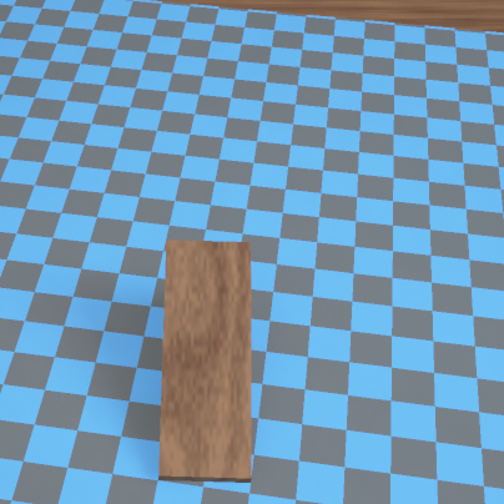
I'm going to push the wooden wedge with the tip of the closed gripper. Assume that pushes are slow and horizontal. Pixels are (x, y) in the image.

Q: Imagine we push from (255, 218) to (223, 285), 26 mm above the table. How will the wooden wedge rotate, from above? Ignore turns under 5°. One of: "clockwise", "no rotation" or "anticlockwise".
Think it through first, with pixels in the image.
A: In the image, it goes mostly down.
The center of mass is at (206, 340). Projected to the push's height, it's at (207, 317).
The push's line passes through the center of mass.
Pushing down, through the center of mass, slides it with almost no turn.
Answer: no rotation
